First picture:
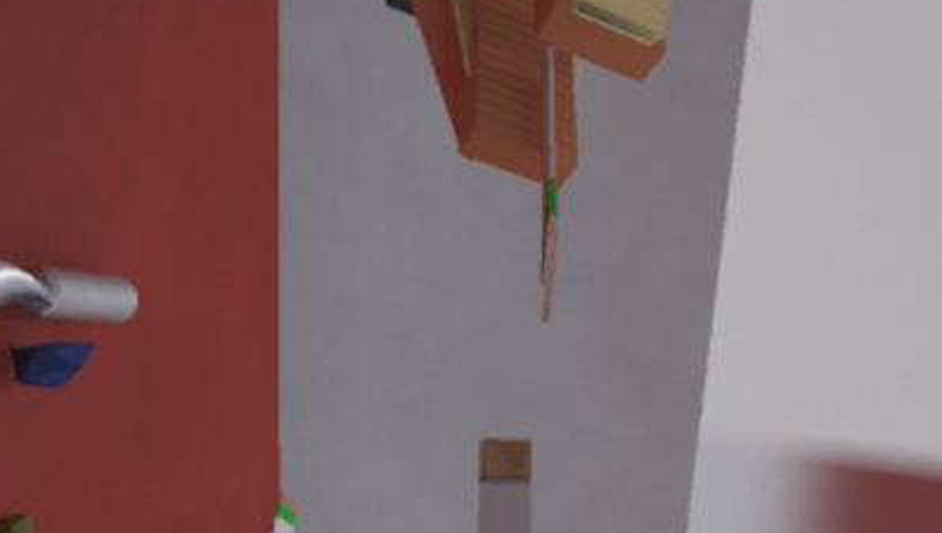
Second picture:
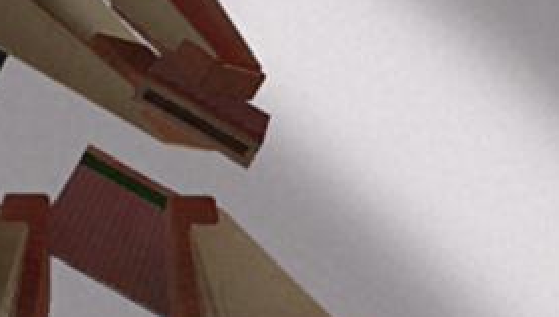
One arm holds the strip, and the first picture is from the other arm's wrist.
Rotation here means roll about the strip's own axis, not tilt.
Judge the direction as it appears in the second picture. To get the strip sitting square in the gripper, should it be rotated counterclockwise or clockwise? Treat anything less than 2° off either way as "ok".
counterclockwise

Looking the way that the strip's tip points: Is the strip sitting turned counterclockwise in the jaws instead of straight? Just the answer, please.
no

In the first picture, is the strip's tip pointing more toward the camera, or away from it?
toward
